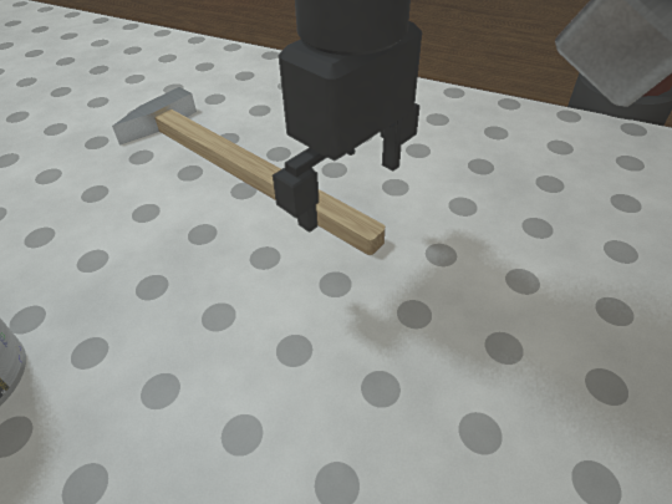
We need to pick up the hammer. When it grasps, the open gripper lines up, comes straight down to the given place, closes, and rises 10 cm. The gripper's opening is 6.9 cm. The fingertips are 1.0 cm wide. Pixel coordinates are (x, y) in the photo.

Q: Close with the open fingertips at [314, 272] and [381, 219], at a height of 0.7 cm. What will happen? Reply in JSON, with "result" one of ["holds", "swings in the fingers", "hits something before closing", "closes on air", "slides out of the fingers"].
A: {"result": "swings in the fingers"}
